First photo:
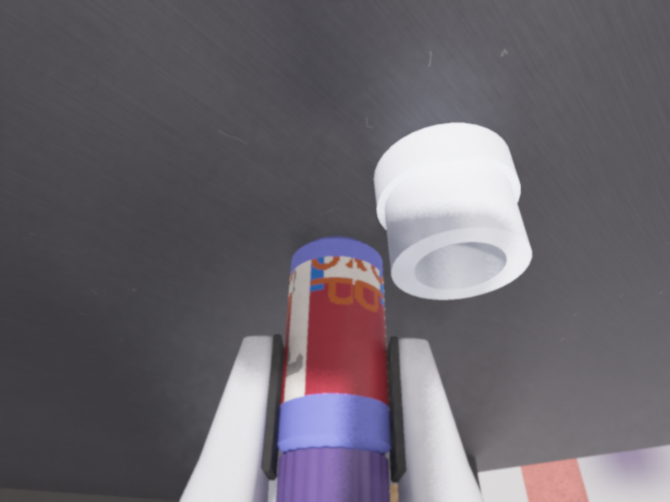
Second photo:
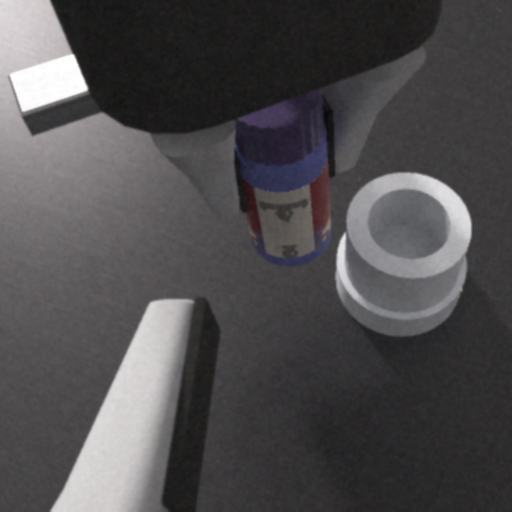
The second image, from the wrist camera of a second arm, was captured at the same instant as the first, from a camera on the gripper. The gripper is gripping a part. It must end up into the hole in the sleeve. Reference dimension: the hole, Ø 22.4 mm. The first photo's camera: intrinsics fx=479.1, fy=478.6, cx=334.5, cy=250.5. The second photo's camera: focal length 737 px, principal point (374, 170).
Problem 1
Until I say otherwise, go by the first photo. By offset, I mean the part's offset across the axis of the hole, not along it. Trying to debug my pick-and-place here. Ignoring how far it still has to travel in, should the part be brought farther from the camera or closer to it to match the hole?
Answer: Farther
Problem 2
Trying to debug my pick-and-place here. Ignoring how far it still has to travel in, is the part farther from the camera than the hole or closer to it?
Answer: Closer
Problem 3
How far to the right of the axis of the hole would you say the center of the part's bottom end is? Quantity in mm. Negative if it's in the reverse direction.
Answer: -28
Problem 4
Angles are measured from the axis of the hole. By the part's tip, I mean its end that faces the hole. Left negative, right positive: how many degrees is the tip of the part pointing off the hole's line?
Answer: 2°
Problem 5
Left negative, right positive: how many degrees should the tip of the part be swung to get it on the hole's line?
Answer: -2°
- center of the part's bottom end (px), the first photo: (337, 257)
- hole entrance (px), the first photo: (459, 267)
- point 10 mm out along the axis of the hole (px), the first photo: (467, 304)
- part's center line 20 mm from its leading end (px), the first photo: (335, 339)
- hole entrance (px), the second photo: (409, 222)
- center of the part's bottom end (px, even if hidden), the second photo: (291, 235)
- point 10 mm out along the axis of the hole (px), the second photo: (413, 201)
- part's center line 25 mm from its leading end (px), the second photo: (284, 179)
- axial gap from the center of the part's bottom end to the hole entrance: 2 mm
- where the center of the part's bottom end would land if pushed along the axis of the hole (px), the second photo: (291, 239)
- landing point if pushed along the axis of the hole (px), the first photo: (336, 250)
